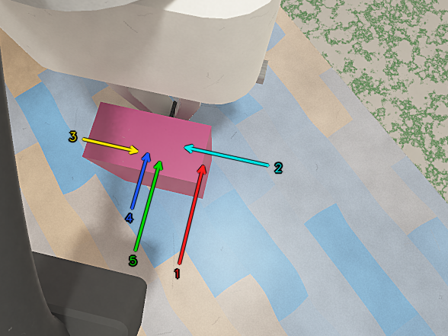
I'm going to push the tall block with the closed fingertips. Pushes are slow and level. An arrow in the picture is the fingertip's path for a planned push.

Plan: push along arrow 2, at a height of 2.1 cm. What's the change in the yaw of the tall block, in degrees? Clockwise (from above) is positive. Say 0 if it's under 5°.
-17
